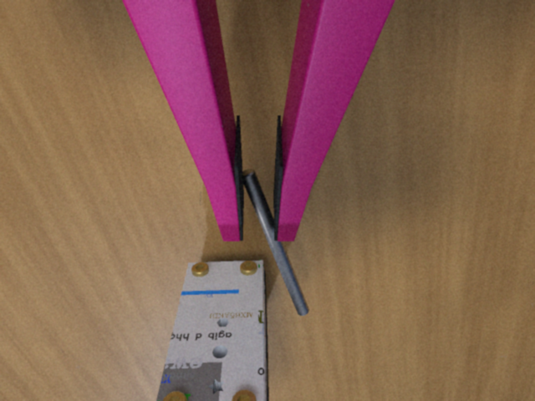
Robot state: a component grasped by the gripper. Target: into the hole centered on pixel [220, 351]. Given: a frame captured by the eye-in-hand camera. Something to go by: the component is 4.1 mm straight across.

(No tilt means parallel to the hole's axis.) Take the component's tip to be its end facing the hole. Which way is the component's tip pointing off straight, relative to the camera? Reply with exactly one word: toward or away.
toward

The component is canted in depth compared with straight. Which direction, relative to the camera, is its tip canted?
Toward the camera

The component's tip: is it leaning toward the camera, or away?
toward

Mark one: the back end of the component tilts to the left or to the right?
left

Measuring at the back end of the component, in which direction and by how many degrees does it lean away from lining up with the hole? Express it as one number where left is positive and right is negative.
+17°

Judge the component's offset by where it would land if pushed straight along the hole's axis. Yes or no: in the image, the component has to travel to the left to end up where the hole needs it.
Yes

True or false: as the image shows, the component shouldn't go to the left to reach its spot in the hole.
False

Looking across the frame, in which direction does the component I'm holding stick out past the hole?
To the right.

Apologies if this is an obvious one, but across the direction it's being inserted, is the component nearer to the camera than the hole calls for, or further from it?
further

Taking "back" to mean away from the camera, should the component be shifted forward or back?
forward

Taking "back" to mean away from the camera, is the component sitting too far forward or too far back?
too far back
